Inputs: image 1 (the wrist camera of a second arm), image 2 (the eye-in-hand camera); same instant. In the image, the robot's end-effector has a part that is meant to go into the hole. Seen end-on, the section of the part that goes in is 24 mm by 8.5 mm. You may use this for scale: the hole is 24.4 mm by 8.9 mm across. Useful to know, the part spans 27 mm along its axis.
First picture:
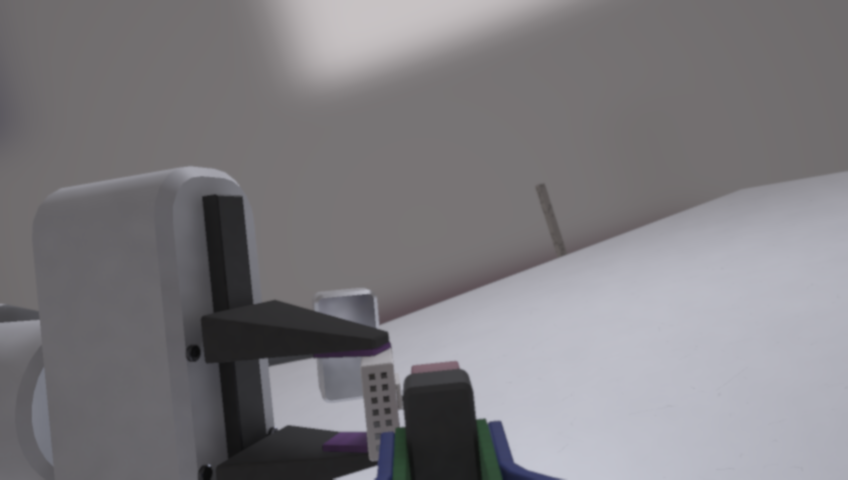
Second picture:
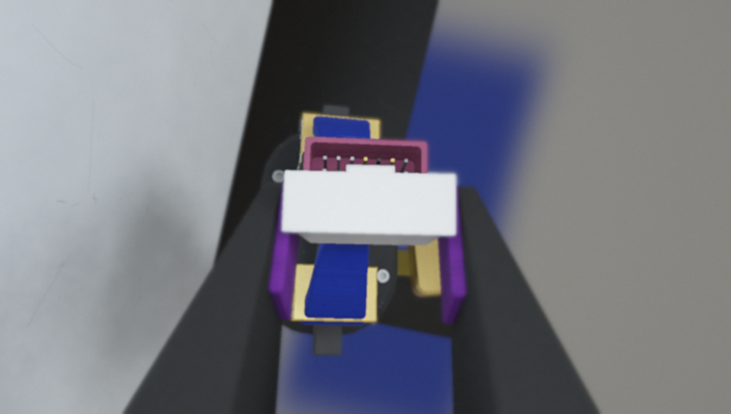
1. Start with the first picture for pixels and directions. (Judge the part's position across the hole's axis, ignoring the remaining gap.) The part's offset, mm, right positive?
-14.5 mm
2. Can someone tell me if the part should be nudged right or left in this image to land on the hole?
It should be nudged right.
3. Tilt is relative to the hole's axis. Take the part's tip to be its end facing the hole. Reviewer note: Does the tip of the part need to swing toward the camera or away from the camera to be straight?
The tip needs to swing 4° away from the camera.
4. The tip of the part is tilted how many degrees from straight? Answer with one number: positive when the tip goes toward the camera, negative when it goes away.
+4°
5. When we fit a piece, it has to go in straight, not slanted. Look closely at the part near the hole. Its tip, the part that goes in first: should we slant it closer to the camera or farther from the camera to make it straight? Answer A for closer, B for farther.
B
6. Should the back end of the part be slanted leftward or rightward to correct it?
It should be slanted rightward.
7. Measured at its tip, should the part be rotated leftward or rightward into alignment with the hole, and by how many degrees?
Leftward, 4°
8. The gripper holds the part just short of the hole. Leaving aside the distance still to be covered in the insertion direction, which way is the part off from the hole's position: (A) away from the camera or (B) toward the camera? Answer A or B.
A
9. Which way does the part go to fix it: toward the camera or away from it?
Toward the camera, 1.5 mm.
